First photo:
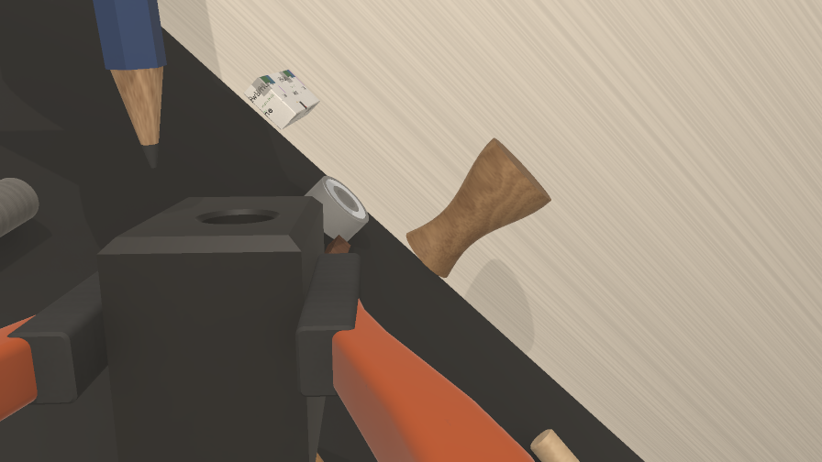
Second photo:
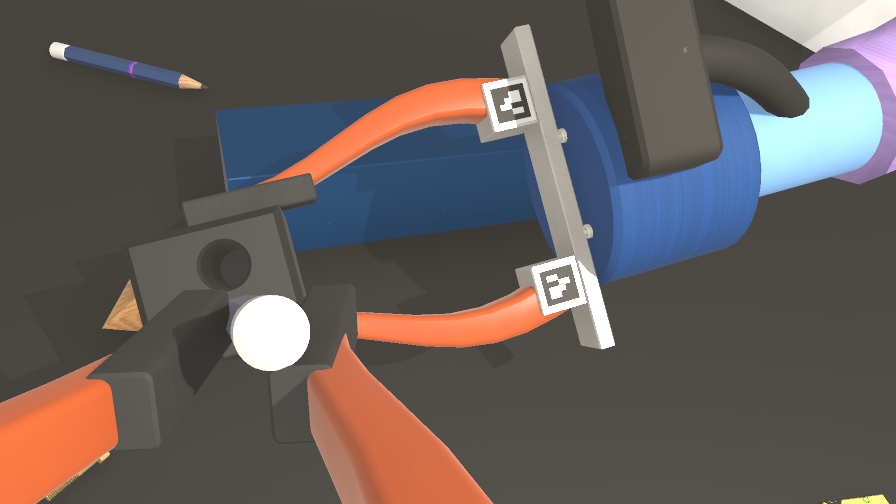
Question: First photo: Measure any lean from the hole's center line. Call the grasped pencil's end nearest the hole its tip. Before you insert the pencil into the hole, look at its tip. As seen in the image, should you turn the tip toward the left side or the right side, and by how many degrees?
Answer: The left side, 3.9 degrees
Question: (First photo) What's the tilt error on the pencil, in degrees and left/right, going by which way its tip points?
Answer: 3.9° right
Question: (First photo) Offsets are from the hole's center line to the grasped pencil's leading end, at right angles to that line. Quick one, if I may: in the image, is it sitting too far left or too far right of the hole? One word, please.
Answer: left
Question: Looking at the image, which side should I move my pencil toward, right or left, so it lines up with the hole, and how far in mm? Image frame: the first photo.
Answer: Right, 14.6 mm
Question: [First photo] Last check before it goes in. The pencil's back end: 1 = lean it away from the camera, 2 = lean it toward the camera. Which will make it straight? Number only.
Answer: 1
